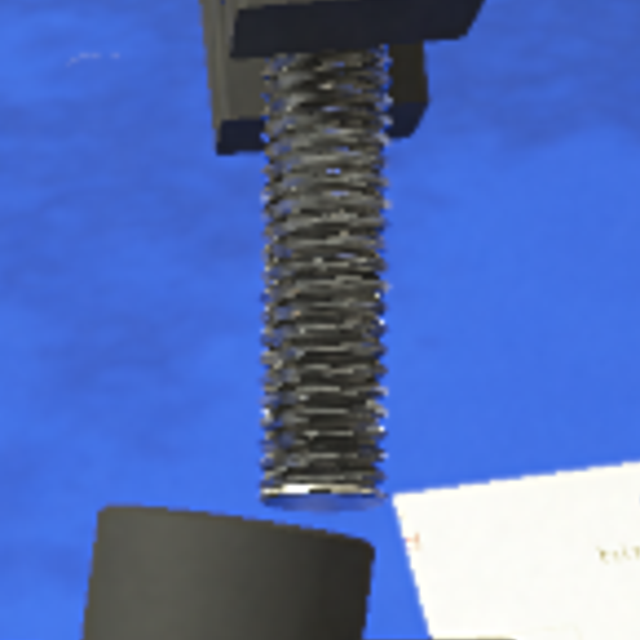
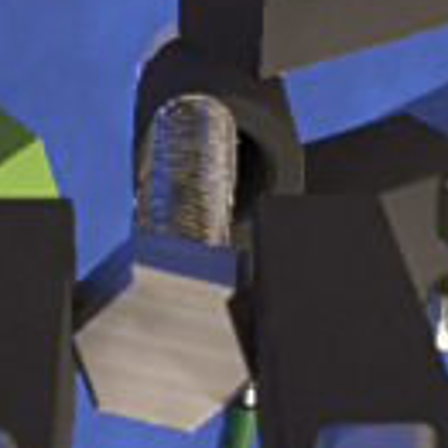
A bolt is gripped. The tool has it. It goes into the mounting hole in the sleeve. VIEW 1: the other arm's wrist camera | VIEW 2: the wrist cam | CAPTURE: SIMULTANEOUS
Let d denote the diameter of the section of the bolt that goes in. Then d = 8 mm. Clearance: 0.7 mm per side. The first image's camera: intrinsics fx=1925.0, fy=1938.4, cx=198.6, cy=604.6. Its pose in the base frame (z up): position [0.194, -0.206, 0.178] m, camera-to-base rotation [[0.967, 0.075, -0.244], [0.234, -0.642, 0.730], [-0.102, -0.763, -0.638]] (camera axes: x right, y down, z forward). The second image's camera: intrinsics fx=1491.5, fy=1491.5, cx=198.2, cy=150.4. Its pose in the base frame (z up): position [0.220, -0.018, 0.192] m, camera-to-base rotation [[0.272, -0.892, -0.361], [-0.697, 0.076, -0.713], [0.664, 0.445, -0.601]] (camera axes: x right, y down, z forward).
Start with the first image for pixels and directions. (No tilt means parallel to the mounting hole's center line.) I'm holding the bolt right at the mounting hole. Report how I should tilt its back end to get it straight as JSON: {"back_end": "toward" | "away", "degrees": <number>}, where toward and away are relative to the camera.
{"back_end": "toward", "degrees": 4}
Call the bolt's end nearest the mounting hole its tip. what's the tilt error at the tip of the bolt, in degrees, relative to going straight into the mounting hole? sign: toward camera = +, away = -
+4°
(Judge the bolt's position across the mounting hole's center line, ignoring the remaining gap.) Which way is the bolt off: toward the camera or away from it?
Away from the camera, 2.6 mm.
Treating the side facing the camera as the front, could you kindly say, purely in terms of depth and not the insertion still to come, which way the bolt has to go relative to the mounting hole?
Toward the front
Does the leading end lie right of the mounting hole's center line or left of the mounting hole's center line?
right
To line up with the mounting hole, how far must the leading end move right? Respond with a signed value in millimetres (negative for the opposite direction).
-4.8
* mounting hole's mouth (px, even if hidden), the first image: [237, 524]
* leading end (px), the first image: [322, 503]
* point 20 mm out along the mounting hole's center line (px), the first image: [283, 186]
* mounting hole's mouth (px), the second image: [218, 174]
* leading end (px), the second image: [194, 131]
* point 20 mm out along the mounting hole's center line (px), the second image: [227, 259]
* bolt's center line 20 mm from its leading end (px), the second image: [178, 238]
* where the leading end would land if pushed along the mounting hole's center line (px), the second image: [194, 124]
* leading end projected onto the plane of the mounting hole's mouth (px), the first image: [317, 538]
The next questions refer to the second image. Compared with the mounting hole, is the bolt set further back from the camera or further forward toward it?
Further forward
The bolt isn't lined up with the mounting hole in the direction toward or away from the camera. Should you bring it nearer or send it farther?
Farther
